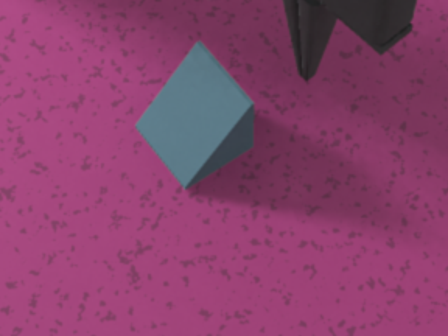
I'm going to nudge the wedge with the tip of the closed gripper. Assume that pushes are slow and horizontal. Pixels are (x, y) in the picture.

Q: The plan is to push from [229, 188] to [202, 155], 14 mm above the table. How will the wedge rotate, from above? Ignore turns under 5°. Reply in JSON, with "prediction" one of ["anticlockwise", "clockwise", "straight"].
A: {"prediction": "clockwise"}
